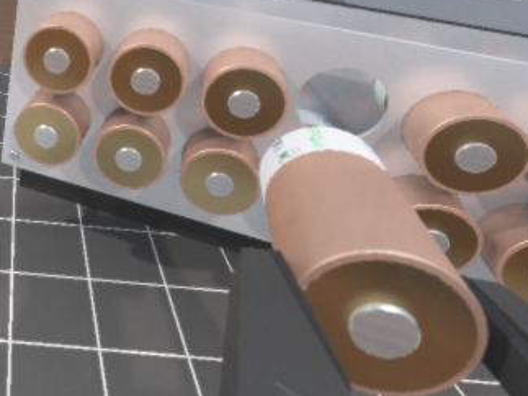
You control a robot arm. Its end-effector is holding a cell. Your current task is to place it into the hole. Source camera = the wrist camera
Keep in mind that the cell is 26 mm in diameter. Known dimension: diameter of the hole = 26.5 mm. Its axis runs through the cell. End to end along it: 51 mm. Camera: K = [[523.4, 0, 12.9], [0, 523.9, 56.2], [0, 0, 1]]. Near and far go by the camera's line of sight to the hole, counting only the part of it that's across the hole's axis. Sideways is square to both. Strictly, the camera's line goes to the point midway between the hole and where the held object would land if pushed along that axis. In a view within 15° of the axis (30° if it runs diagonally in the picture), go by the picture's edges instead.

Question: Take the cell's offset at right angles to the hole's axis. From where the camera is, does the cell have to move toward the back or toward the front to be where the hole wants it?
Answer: back
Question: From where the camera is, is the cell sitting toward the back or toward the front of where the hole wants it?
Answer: front
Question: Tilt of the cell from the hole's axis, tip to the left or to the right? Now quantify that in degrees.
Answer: 3 degrees left
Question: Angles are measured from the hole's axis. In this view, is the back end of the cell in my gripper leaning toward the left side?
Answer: No
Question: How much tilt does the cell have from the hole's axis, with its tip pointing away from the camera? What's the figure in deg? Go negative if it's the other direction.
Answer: +4
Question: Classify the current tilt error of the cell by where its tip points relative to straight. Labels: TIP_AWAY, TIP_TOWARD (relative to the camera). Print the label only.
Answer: TIP_AWAY
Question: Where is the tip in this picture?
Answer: [318, 177]
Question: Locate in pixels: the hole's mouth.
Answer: [341, 105]
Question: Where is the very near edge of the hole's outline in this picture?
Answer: [327, 69]
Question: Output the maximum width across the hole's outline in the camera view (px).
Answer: 93
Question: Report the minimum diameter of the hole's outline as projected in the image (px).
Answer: 73
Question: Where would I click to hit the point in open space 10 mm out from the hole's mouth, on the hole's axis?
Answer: [347, 118]
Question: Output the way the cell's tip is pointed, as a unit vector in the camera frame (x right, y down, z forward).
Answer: [0.34, -0.25, 0.91]
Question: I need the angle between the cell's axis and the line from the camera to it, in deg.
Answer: 28
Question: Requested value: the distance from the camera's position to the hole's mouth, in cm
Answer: 20.3 cm
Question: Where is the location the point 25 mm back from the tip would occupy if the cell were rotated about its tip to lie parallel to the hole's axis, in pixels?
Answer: [340, 245]
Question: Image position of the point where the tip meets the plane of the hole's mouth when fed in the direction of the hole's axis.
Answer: [290, 85]
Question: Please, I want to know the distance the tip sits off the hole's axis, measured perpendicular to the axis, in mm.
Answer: 16.5
